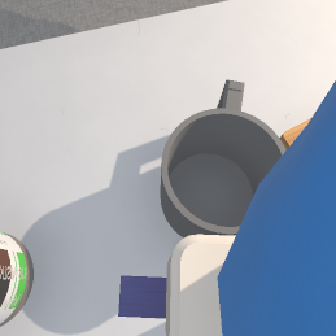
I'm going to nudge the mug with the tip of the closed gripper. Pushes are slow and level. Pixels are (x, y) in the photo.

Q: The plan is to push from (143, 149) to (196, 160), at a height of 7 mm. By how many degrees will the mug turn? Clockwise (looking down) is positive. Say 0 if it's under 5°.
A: 31

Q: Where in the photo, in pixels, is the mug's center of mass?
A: (215, 176)

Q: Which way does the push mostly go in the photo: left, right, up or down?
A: right
